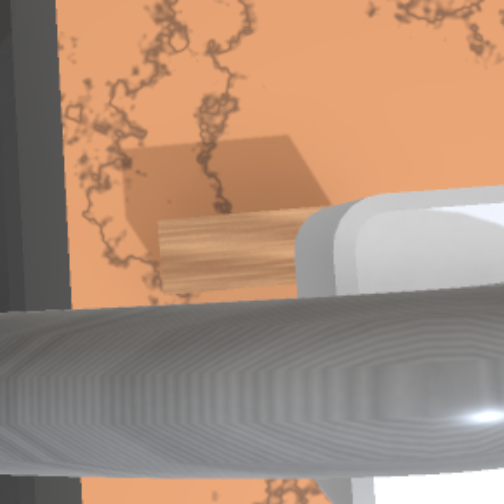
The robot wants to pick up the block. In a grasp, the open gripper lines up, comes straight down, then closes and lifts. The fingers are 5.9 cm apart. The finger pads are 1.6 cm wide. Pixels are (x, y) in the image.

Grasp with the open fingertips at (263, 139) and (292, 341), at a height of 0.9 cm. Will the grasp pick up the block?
Yes.
